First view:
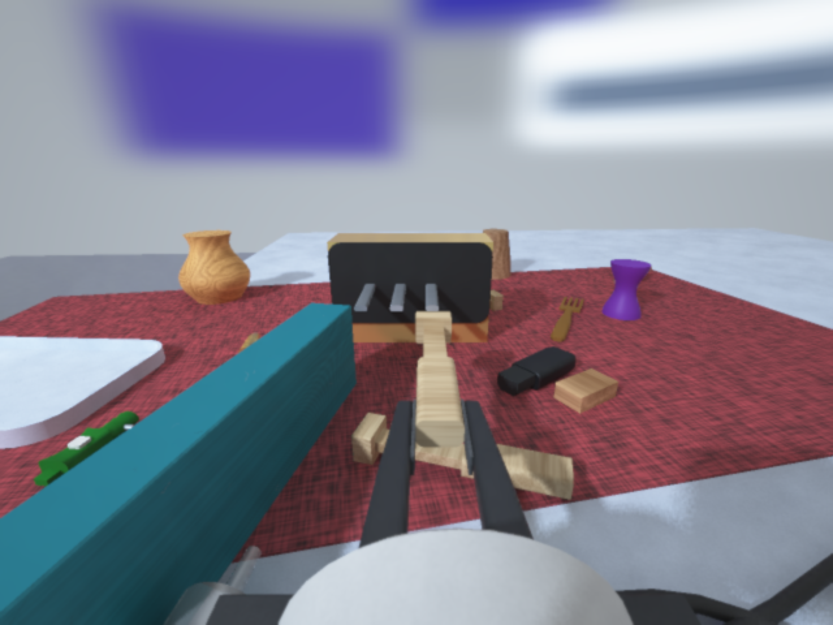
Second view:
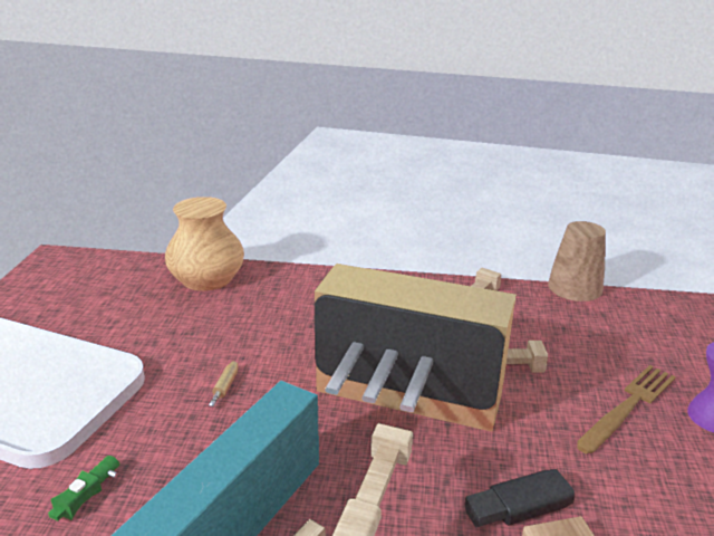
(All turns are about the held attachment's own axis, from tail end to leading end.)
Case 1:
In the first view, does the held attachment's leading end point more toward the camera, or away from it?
away

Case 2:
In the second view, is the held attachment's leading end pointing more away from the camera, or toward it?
away

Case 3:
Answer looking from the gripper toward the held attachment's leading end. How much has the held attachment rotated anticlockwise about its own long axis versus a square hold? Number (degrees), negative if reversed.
0
